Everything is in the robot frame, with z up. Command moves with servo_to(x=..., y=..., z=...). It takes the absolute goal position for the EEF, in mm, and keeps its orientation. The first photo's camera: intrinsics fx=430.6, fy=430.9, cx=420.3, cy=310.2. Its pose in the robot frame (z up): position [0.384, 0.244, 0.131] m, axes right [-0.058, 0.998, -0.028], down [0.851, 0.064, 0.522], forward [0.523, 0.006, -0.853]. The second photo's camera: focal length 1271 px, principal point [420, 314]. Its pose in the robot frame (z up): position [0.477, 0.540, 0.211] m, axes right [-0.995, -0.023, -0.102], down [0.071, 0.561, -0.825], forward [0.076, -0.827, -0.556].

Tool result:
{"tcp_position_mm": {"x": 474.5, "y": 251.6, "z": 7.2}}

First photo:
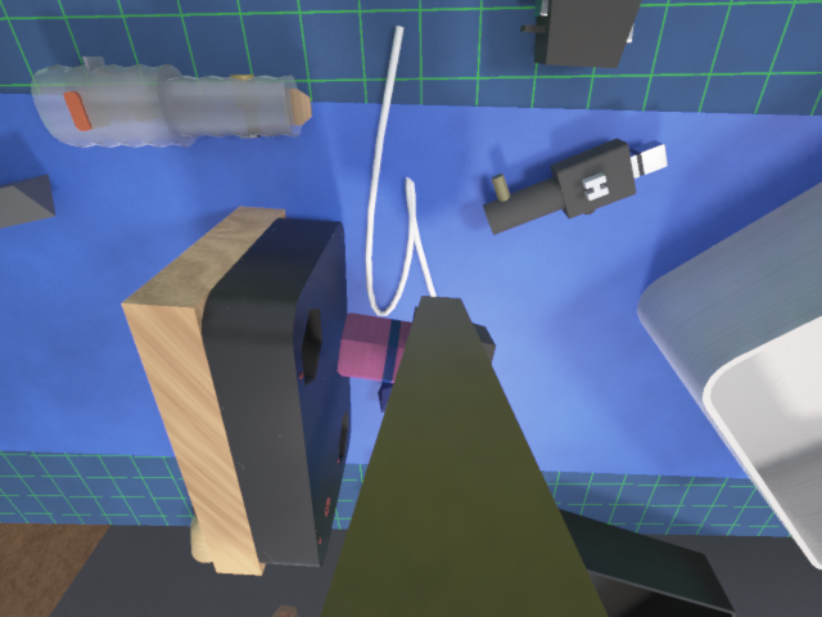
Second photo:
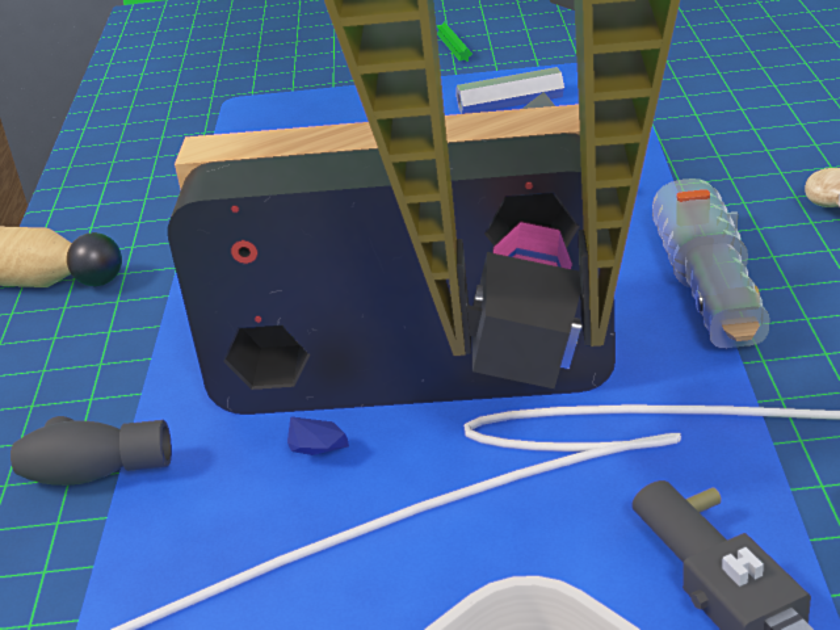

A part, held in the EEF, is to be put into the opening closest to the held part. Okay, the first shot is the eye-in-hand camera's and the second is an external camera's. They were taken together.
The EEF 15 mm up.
servo_to(x=474.5, y=251.6, z=22.2)
